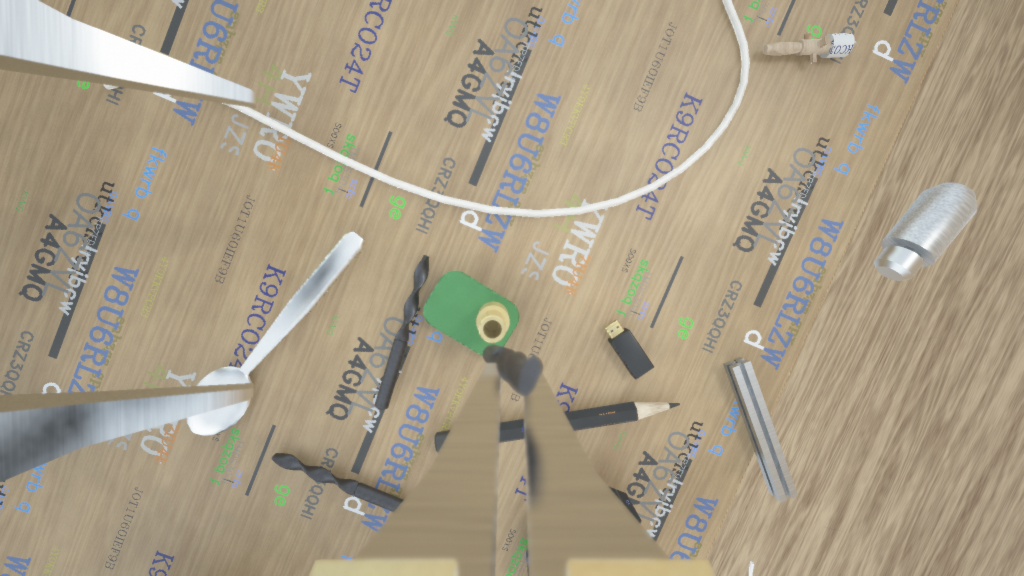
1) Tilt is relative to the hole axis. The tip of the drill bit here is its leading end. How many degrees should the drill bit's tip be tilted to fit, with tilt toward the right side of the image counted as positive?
5°

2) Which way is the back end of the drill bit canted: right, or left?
It's canted right.

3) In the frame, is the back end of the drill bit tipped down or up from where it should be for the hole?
up

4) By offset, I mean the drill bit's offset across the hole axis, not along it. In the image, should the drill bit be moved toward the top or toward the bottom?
Top

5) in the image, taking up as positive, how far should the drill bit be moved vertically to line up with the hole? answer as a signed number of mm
+4.5 mm
